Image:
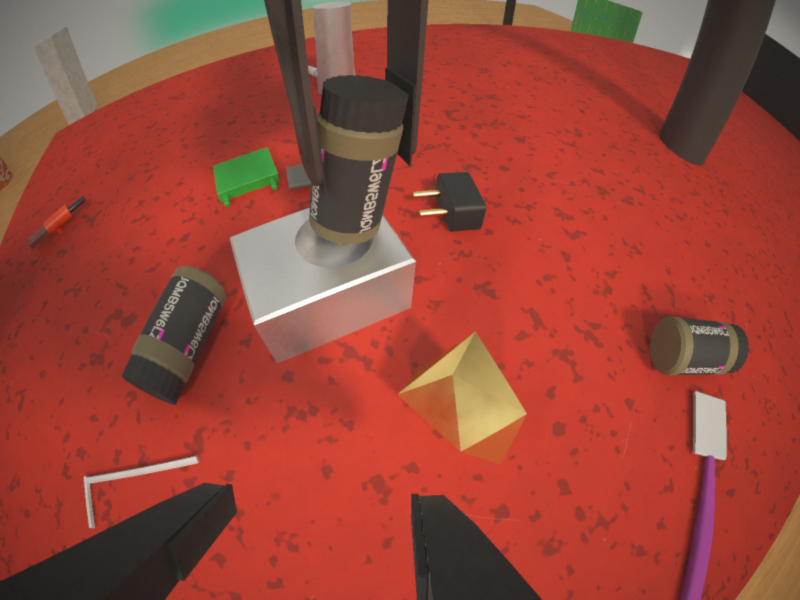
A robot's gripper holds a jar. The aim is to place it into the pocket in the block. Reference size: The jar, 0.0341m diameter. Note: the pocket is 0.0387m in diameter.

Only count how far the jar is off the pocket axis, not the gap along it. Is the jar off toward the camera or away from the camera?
away from the camera
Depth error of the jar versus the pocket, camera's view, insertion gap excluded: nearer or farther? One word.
farther
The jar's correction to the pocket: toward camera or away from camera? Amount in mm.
Toward camera, 2.1 mm.
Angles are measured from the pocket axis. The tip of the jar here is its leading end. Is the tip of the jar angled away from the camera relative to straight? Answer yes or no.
no
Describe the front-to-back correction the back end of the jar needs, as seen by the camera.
Leaning toward the camera
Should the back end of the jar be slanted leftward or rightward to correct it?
It should be slanted leftward.
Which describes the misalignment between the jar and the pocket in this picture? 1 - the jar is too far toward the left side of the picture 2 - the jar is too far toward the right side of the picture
2
